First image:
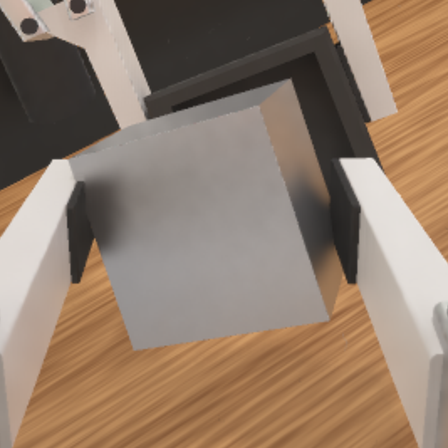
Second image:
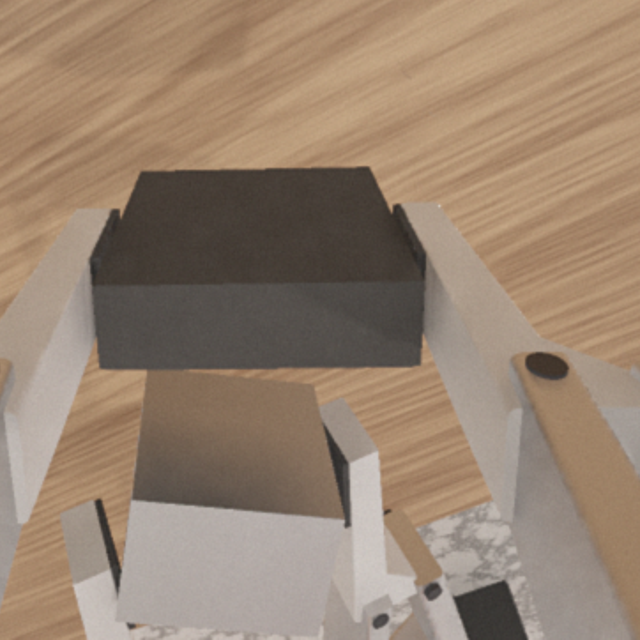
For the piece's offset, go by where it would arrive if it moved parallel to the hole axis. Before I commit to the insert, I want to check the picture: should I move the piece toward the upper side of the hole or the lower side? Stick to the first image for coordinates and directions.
Move it toward the upper side in the picture.

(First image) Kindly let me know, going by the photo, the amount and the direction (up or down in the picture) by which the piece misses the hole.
Down, 2 mm

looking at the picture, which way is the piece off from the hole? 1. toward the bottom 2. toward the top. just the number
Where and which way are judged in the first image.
1

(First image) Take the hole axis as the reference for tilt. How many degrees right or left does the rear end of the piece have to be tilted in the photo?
9° right.

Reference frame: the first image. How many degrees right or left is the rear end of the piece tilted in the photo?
9° left.

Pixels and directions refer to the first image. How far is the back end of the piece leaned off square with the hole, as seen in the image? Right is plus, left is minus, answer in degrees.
-9°

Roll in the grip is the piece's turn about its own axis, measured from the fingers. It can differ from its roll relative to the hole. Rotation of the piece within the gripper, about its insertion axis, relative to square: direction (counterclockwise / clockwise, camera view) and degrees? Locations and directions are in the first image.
counterclockwise, 19°

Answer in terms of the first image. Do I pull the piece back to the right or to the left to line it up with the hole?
right

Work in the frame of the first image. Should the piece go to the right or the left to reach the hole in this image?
The right

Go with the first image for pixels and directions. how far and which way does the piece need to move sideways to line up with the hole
6 mm right

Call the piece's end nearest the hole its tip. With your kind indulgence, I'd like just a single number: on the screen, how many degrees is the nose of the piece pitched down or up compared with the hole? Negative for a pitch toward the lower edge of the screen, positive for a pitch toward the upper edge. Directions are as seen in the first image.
+4°

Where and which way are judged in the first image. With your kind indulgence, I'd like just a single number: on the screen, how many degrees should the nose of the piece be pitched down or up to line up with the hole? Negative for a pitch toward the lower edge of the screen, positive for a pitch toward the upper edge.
-4°

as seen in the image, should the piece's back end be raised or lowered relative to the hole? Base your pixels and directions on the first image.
it should be raised.

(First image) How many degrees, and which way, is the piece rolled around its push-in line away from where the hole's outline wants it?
4° clockwise.
